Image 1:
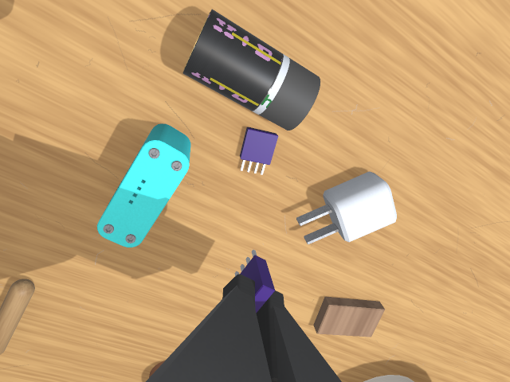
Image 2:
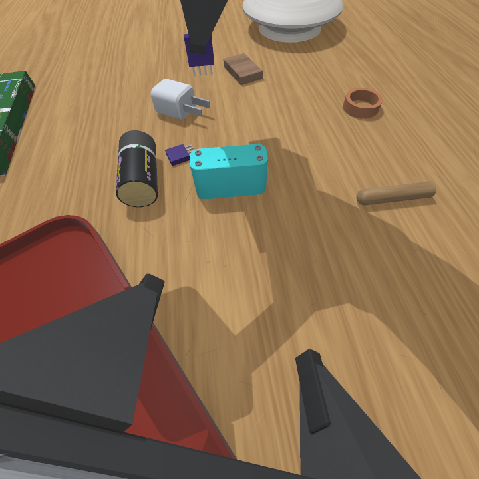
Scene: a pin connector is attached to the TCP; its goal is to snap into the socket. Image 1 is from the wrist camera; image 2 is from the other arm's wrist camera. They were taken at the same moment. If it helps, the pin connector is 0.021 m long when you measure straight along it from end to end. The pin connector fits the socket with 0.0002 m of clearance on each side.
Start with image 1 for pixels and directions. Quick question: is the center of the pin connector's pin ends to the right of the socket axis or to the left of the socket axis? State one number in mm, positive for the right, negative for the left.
41.4
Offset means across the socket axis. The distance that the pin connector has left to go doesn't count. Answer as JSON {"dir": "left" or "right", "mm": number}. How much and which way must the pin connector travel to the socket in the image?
{"dir": "left", "mm": 41.4}
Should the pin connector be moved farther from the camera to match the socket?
No
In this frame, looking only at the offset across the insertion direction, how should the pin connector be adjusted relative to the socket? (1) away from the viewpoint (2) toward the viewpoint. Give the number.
2
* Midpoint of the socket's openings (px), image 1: [136, 192]
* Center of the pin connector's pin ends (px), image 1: [245, 262]
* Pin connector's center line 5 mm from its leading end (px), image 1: [246, 270]
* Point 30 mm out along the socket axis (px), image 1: [120, 230]
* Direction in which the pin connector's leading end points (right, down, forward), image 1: [-0.16, -0.41, 0.90]
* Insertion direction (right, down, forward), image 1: [-0.15, -0.41, 0.90]
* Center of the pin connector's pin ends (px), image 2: [203, 74]
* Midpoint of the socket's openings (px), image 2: [226, 159]
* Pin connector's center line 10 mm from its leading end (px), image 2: [200, 57]
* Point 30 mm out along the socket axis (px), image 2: [223, 116]
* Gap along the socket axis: 31.1 mm
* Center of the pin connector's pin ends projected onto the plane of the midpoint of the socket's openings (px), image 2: [209, 120]
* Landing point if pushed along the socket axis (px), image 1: [236, 219]
